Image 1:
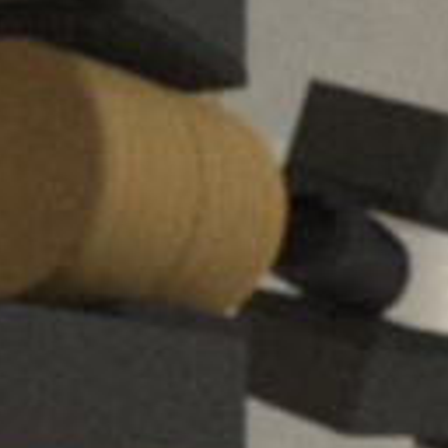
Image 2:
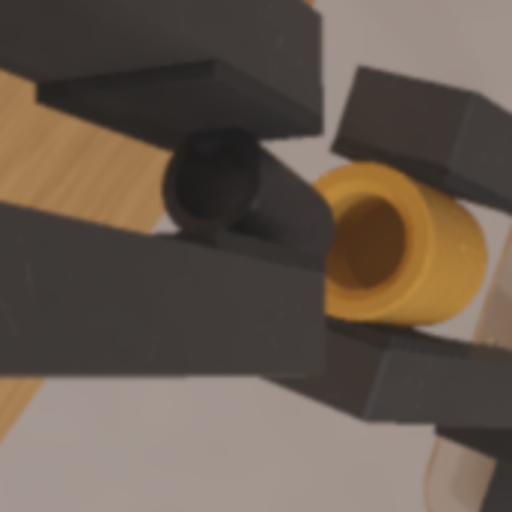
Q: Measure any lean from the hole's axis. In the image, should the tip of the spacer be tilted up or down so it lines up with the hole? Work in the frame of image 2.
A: up

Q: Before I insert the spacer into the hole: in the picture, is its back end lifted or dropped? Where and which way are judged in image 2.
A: Lifted

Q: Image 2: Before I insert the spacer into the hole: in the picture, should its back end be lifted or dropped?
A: Dropped

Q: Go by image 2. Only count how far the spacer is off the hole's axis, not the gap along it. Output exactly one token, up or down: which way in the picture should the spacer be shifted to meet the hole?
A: up

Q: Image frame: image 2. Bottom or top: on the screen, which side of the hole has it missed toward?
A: bottom
